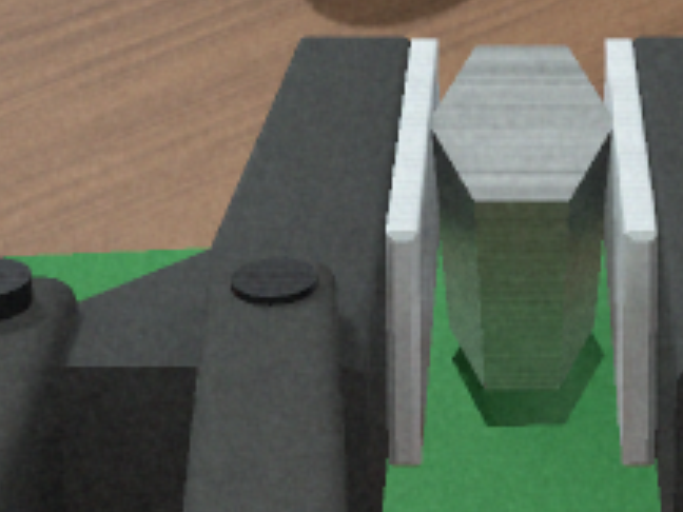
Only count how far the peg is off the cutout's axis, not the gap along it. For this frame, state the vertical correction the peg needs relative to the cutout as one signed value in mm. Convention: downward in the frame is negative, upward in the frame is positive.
-0.9 mm
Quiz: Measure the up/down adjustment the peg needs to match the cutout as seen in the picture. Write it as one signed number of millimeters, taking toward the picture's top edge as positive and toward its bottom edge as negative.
-0.9 mm
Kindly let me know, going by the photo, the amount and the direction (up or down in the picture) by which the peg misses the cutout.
Up, 0.9 mm
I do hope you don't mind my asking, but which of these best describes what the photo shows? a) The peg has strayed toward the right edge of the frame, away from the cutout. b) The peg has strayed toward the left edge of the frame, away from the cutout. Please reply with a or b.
a
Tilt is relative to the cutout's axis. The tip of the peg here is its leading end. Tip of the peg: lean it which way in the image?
Right
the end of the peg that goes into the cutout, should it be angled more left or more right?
right
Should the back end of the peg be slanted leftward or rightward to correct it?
It should be slanted leftward.
